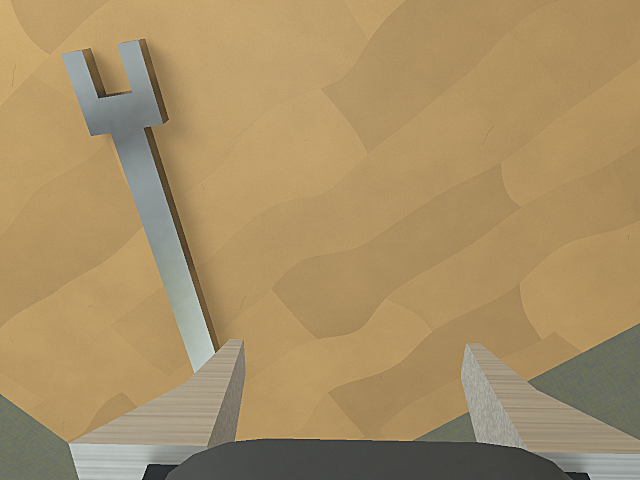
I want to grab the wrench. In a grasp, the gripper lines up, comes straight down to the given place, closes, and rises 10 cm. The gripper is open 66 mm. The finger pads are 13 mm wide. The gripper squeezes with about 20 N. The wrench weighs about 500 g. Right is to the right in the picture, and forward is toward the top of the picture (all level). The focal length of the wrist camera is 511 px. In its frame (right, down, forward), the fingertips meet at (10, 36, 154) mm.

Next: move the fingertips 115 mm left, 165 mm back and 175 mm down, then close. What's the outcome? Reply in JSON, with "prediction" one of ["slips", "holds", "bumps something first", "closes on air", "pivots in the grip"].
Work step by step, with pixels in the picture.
Open fingertips: (140, 376) and (227, 378)
Their height above the table: 6 mm
Way in: clear.
The fingers overlap it by 6 mm from their tips.
Width at the pads: 19 mm
Once gripped, the pads press on it head-on.
Weight: about 500 g
Center of mass: (161, 223), 128 mm horizontally from the middle of where it's gripped
That's more twist than the pads can resist.
Answer: {"prediction": "pivots in the grip"}

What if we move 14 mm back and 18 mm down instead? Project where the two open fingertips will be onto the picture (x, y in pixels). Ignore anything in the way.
(254, 352) and (445, 355)

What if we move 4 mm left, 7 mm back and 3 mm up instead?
(232, 381) and (450, 385)

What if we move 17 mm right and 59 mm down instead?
(306, 261) and (469, 264)

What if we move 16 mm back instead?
(248, 396) and (456, 400)

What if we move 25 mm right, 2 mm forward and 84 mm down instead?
(327, 230) and (475, 233)

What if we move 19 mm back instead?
(248, 403) and (455, 407)

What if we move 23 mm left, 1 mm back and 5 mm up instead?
(163, 368) and (387, 372)
